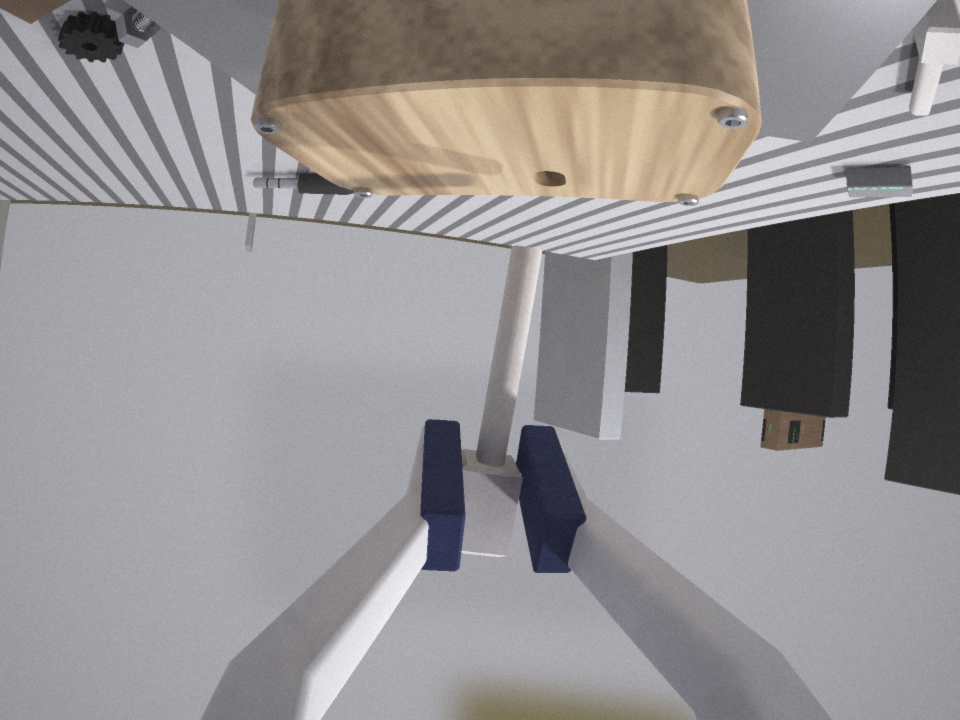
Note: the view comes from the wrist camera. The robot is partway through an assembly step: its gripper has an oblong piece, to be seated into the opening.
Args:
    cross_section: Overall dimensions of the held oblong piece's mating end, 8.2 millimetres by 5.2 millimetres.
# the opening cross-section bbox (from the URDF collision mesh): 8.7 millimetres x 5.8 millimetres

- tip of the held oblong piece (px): [526, 249]
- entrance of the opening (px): [549, 179]
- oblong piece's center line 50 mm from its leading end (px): [480, 508]
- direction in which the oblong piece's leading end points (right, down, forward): [0.17, -0.98, -0.12]
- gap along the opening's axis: 13 mm
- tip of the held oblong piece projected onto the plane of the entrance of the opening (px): [530, 181]
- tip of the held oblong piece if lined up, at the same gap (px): [546, 248]
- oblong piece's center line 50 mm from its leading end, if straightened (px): [506, 520]

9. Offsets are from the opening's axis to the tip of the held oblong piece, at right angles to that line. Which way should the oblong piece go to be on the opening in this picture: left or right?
right

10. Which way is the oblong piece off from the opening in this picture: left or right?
left

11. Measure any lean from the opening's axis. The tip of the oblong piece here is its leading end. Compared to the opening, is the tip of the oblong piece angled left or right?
Right.

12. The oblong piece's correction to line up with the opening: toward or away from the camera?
Toward

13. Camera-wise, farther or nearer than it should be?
Farther

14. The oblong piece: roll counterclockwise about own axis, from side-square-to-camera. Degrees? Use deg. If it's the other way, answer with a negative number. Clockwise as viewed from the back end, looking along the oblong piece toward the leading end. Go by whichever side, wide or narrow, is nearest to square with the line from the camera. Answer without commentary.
-9

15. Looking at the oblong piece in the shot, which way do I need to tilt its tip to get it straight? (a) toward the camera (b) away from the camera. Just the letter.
b

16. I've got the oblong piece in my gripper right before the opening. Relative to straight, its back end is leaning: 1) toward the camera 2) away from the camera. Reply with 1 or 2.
2

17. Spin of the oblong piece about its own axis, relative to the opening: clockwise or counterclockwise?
clockwise
